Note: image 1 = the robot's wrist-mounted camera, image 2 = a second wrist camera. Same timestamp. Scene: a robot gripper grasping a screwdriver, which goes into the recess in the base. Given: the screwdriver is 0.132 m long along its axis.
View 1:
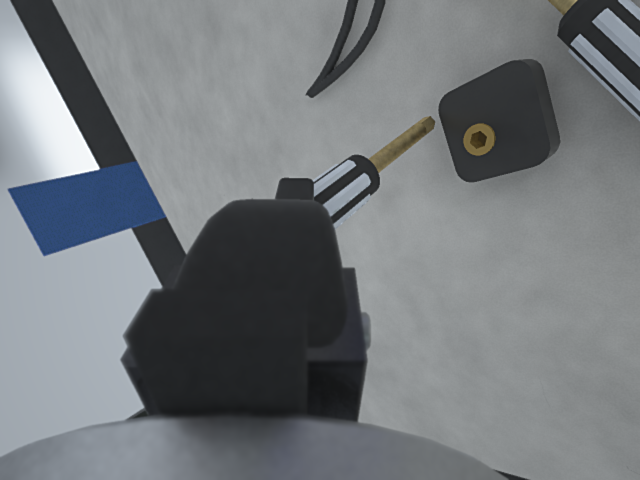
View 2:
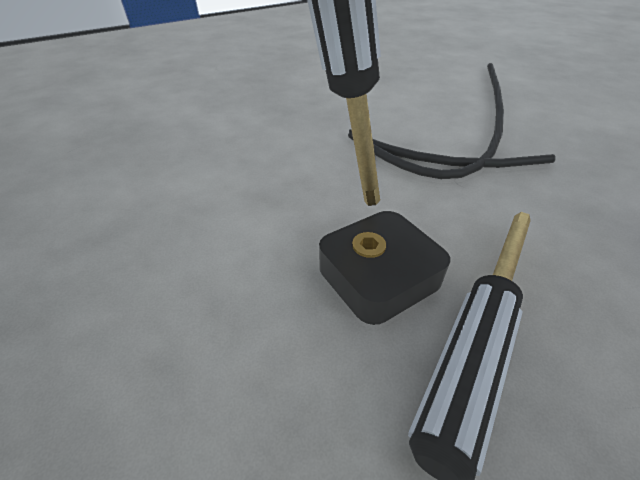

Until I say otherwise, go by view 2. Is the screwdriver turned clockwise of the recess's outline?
Yes.

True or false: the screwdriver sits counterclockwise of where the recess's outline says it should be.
False.

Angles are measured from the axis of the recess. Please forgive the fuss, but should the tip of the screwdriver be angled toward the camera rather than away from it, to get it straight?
Yes

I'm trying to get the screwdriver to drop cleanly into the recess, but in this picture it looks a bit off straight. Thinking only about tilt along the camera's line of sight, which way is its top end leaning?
Toward the camera

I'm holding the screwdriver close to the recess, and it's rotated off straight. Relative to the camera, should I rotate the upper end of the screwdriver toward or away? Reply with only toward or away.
away

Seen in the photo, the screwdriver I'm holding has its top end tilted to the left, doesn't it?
Yes

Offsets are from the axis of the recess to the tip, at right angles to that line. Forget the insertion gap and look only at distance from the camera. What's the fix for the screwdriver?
Move it toward the camera.

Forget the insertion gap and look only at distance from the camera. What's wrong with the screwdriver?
Too far from the camera.

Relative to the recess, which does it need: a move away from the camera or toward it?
toward
